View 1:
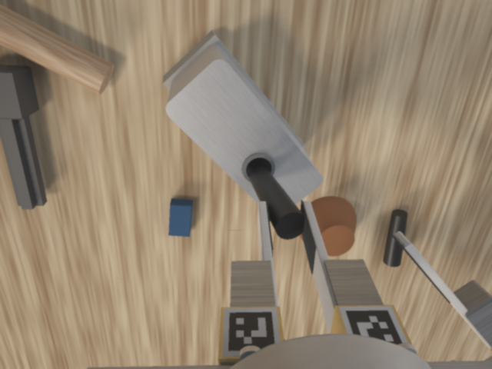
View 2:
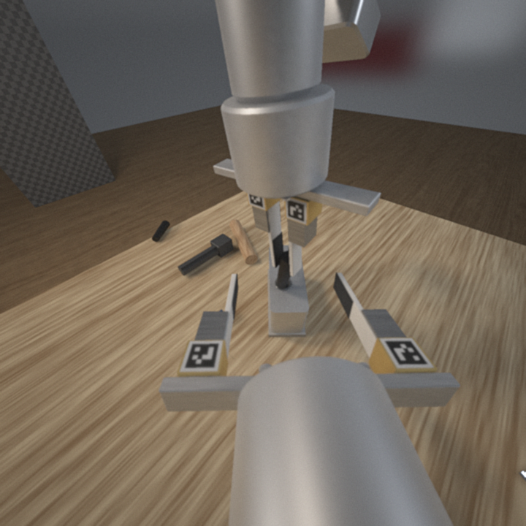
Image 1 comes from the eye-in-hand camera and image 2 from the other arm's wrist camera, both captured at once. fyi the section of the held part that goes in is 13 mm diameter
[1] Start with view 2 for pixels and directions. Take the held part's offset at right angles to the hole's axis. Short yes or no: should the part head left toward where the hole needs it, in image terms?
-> No
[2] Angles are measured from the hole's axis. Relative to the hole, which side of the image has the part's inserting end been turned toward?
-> Left
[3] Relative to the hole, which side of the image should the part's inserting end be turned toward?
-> Right
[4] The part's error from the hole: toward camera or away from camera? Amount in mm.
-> Toward camera, 3 mm.
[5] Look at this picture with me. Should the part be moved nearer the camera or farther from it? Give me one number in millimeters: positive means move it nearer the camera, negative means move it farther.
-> -3 mm
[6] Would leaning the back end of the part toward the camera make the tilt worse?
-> Yes
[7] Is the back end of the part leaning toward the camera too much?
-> Yes
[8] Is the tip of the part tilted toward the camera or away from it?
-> away
